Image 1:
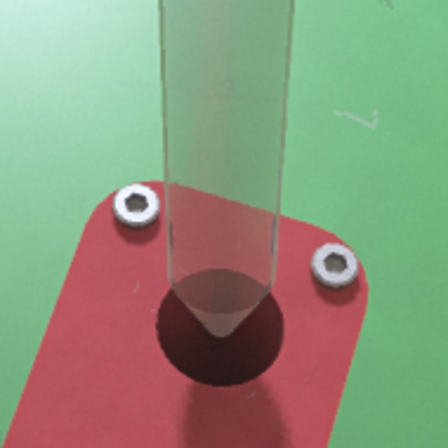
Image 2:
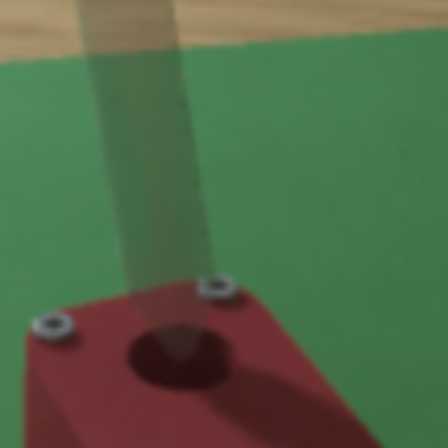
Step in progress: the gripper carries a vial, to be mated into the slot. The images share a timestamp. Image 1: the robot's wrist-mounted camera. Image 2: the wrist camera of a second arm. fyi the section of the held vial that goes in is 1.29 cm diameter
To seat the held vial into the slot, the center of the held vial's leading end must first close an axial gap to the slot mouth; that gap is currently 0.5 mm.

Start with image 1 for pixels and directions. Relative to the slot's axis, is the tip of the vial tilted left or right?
right
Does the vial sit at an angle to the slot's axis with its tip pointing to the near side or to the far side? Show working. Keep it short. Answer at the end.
If it were straight, the vial would be seen about 25° from end-on
It's seen about 35° from end-on
Its tail end leans 35 - 25 = 10° to the far side, so its tip points to the near side
=> near side
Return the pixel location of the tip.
(220, 326)
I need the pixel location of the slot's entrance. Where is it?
(220, 326)
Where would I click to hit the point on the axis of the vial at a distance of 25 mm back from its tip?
(222, 195)
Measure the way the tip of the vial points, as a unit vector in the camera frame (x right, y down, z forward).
[0.01, 0.54, 0.84]
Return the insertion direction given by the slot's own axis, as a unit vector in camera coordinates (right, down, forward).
[-0.07, 0.36, 0.93]
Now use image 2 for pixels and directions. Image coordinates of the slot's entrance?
(182, 357)
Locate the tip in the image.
(183, 355)
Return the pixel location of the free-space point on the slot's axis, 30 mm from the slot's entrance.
(190, 178)
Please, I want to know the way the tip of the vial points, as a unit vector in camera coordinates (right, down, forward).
[0.14, 0.93, 0.34]
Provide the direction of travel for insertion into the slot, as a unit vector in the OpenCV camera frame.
[-0.05, 0.90, 0.43]
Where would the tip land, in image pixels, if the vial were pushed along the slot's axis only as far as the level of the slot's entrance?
(182, 357)
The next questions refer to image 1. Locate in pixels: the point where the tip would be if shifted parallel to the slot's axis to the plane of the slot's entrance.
(220, 327)
